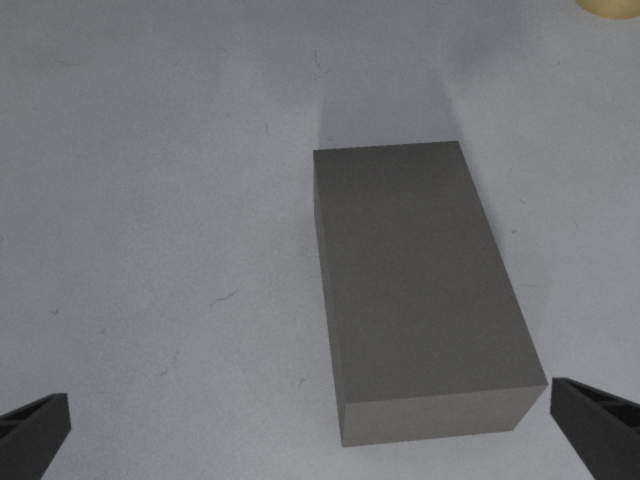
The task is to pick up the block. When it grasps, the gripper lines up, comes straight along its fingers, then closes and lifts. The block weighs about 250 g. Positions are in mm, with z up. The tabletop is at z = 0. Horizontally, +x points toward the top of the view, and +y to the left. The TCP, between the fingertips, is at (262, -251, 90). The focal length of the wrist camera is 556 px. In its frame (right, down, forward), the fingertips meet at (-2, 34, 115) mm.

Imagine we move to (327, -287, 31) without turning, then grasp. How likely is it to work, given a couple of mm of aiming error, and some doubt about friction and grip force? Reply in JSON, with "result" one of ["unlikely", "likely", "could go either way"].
{"result": "likely"}

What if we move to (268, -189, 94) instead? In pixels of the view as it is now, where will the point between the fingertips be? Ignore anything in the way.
(16, 372)

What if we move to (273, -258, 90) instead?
(344, 357)

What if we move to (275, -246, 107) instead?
(288, 308)

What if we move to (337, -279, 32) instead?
(392, 270)
